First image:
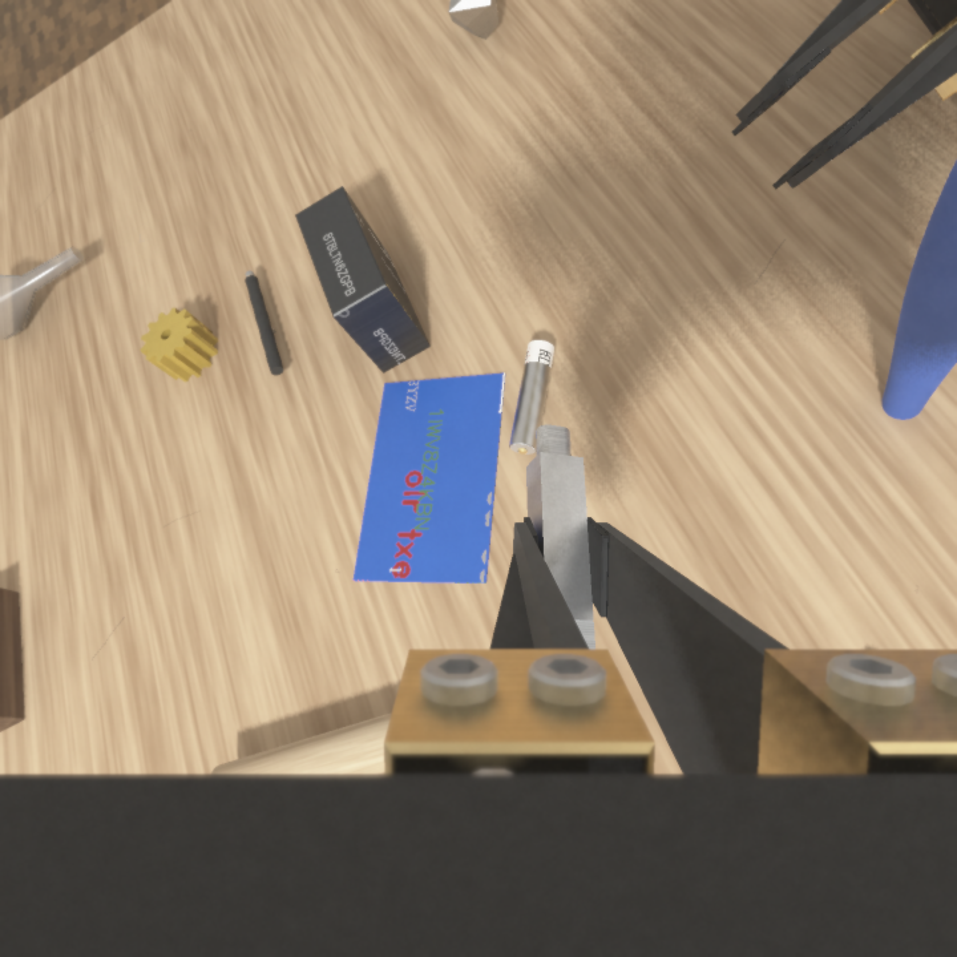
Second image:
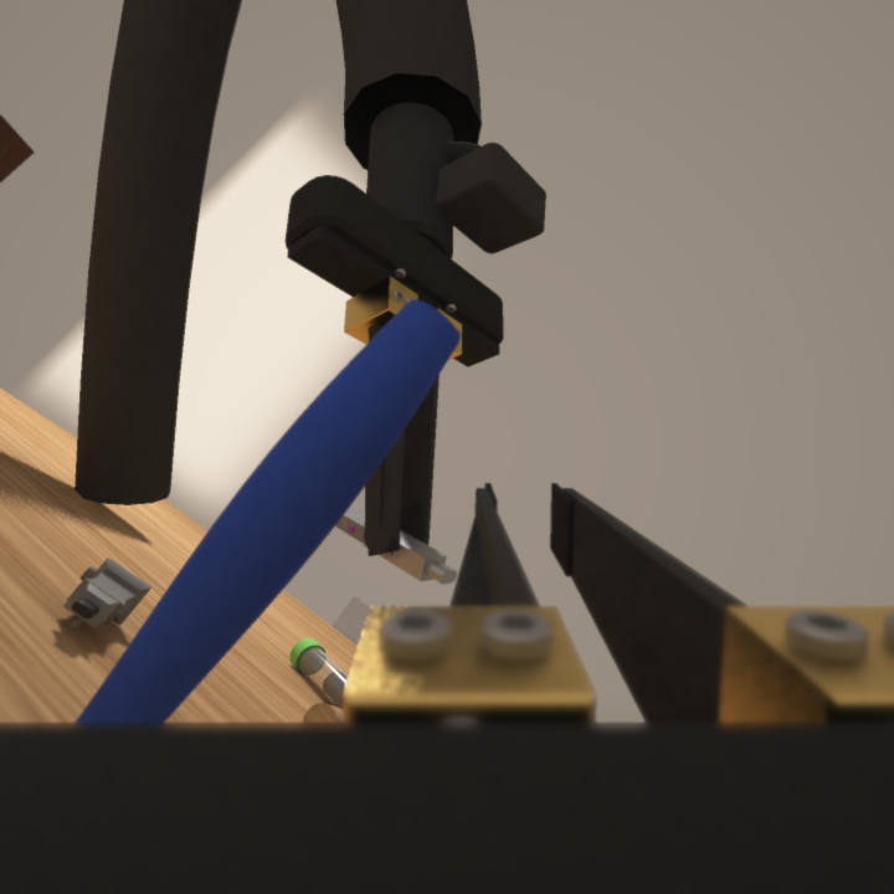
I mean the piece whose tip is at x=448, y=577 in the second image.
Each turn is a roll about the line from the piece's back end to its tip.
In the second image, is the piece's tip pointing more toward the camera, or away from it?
Toward
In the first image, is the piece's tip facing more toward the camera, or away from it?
Away
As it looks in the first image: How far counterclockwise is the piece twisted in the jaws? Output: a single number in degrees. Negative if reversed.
-17
